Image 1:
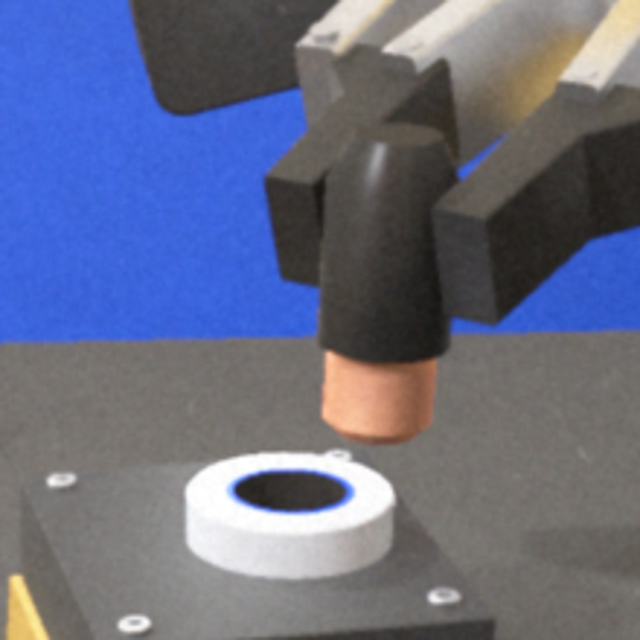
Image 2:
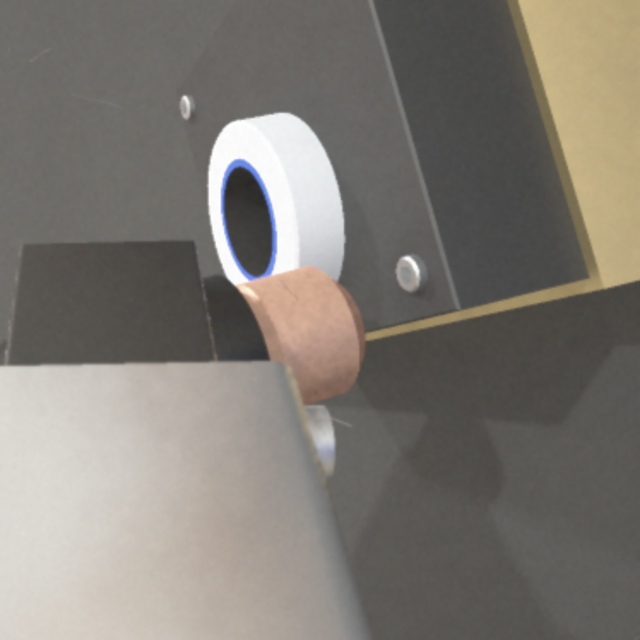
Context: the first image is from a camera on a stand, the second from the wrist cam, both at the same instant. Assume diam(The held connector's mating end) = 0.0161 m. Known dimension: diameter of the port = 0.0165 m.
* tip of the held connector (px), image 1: [376, 432]
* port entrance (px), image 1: [290, 490]
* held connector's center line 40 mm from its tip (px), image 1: [396, 168]
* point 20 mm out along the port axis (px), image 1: [293, 356]
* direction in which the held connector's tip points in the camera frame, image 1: [-0.02, 0.90, 0.43]
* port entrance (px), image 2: [247, 222]
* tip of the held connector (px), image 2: [338, 325]
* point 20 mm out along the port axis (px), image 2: [118, 249]
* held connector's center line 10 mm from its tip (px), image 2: [264, 346]
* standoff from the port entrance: 0 mm
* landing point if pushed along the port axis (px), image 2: [341, 324]
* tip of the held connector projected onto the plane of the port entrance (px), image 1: [376, 434]
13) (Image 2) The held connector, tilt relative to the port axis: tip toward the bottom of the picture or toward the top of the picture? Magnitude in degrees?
up, 2°
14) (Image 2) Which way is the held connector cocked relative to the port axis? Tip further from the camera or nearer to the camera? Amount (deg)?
0°
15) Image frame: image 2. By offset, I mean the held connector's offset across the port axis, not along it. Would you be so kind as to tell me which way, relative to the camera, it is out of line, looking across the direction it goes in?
Toward the camera
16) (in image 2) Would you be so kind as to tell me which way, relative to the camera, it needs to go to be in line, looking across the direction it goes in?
Away from the camera
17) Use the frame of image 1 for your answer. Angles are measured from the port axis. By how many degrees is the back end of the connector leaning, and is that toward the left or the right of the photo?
2°, toward the right.
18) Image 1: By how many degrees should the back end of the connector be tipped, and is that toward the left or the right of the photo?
2°, toward the left.
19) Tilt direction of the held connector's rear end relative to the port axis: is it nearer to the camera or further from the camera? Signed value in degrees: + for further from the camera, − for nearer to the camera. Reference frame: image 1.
1
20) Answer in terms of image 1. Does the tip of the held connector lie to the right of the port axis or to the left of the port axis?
right
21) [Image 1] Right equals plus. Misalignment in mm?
12 mm
